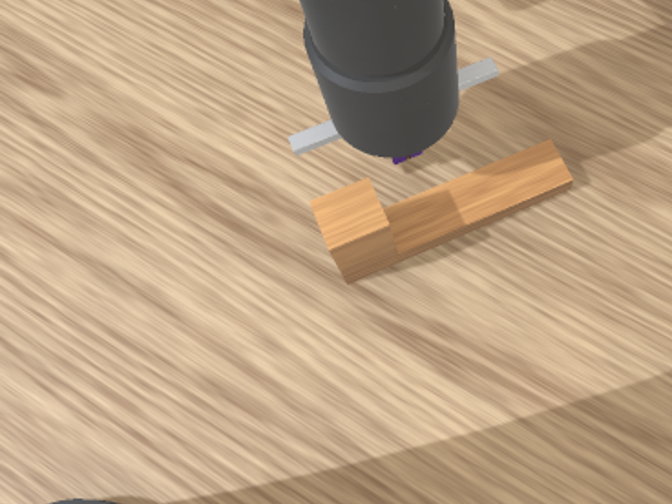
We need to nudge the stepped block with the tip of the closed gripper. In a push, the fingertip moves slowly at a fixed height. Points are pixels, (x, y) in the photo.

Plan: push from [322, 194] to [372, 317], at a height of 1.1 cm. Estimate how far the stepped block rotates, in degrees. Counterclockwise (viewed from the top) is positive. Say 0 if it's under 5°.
48

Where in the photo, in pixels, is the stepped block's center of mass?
[411, 218]
